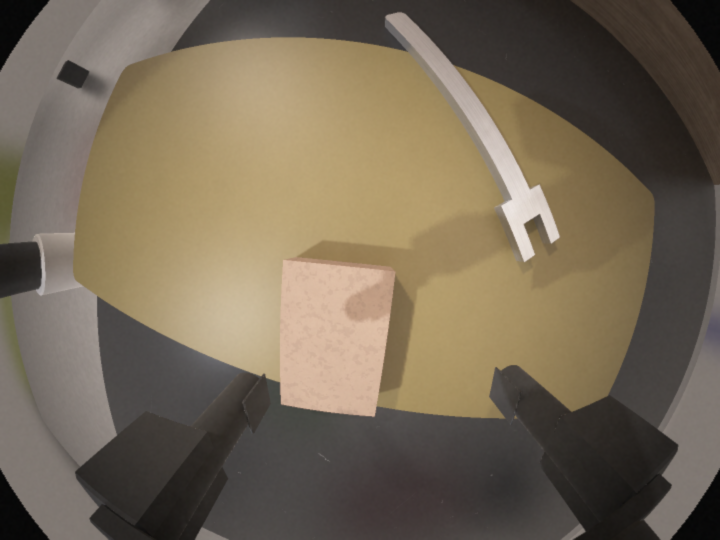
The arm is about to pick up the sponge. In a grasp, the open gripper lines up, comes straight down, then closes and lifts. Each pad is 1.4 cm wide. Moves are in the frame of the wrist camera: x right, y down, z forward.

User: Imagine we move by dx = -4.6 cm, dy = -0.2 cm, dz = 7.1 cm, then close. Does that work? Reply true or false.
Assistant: false

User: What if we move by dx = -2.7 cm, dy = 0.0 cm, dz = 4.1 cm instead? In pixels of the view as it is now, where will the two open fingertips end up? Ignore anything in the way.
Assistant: (248, 352) and (407, 355)

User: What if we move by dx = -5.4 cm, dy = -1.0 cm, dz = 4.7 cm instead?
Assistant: (211, 328) and (355, 334)

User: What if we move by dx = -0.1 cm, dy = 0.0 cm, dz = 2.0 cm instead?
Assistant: (281, 370) and (469, 366)

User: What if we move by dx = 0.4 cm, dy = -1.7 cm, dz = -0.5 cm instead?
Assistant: (268, 352) and (511, 344)

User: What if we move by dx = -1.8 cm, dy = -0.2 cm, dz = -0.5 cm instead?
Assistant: (220, 383) and (453, 389)

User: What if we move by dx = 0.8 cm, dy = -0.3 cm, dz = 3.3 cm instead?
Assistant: (306, 356) and (476, 349)

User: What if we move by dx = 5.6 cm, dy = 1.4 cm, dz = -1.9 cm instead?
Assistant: (425, 453) and (603, 401)
